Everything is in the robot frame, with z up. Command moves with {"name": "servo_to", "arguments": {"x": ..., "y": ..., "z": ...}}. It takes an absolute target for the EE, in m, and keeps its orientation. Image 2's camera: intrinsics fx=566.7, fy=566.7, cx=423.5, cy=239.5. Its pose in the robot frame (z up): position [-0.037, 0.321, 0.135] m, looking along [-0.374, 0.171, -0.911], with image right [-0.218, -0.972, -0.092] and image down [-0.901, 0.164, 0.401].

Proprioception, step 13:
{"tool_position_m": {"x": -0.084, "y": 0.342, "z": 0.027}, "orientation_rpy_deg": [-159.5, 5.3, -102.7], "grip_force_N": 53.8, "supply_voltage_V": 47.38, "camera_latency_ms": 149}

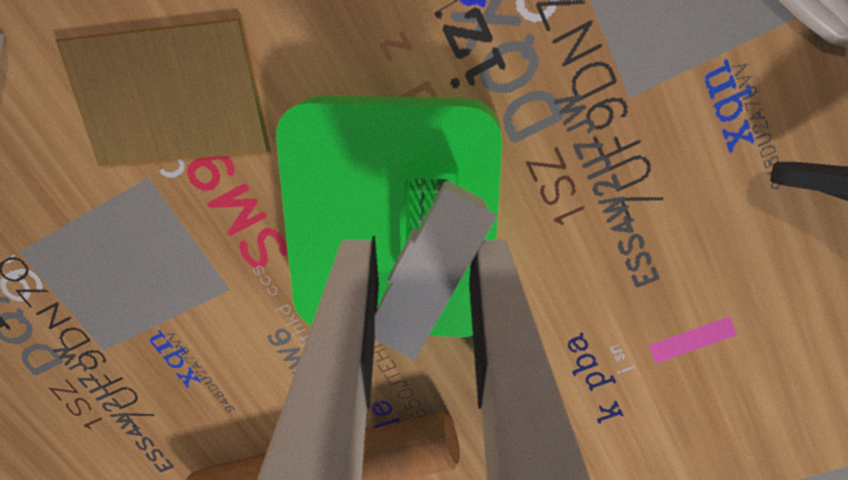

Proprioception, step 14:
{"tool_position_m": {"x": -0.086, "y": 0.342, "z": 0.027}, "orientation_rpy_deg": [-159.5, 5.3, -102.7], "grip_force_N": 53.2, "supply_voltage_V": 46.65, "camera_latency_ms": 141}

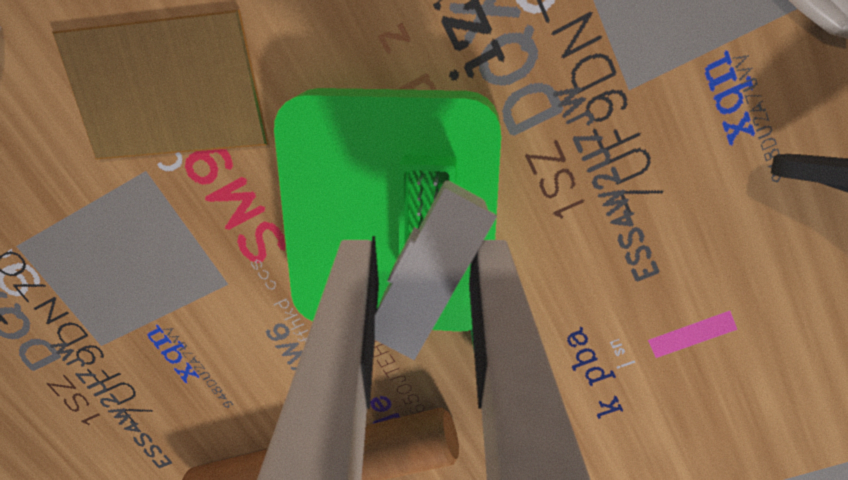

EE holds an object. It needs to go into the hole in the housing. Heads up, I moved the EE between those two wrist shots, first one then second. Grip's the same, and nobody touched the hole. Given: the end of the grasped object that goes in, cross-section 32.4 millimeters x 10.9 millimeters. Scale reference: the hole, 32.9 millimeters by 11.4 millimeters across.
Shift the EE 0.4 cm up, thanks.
{"name": "servo_to", "arguments": {"x": -0.086, "y": 0.342, "z": 0.031}}

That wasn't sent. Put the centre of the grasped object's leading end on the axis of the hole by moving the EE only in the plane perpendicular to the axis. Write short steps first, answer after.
Now at {"x": -0.086, "y": 0.342, "z": 0.027}
Move by {"x": 0.000, "y": 0.003, "z": 0.000}
x: -0.086 + 0.000 = -0.086
y: 0.342 + 0.003 = 0.345
z: 0.027 + 0.000 = 0.027
=> {"name": "servo_to", "arguments": {"x": -0.086, "y": 0.345, "z": 0.027}}
